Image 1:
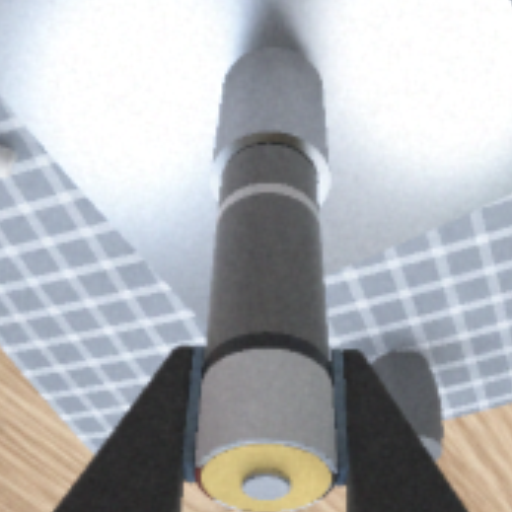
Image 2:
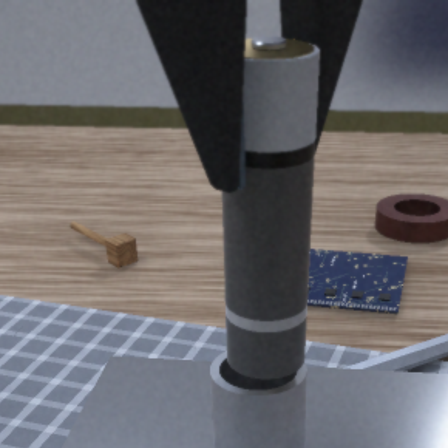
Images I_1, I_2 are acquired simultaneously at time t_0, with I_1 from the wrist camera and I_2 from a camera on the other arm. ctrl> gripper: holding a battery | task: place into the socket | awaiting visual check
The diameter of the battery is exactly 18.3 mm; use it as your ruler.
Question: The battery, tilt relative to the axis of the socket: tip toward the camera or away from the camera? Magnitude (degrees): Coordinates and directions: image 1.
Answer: Away, 2°
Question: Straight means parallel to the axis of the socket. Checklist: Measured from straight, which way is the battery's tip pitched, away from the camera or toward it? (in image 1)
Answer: The tip is pitched 2° away from the camera.
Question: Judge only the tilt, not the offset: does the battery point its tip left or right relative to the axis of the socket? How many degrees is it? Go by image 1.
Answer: Left, 1°
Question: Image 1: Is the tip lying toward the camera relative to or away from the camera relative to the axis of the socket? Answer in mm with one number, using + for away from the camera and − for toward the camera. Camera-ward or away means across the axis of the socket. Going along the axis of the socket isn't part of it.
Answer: -2.1
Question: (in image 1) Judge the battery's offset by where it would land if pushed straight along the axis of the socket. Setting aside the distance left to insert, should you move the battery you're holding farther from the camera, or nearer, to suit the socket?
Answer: Farther
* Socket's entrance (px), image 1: (270, 181)
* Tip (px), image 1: (268, 183)
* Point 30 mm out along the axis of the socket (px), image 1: (267, 291)
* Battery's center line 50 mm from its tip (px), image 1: (266, 391)
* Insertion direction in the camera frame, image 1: [0.01, -0.51, 0.86]
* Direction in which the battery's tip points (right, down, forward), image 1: [0.00, -0.48, 0.88]
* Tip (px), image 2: (265, 358)
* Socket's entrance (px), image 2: (258, 368)
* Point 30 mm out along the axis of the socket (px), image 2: (256, 248)
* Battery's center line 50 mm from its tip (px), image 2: (267, 135)
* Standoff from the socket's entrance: 3.4 mm
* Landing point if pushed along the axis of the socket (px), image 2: (266, 371)
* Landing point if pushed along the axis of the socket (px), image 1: (269, 172)
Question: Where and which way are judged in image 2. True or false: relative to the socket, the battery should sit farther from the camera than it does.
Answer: True
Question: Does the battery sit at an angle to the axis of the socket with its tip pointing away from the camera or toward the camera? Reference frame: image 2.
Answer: Away
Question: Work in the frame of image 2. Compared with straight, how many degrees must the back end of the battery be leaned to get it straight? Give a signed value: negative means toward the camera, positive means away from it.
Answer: +2°
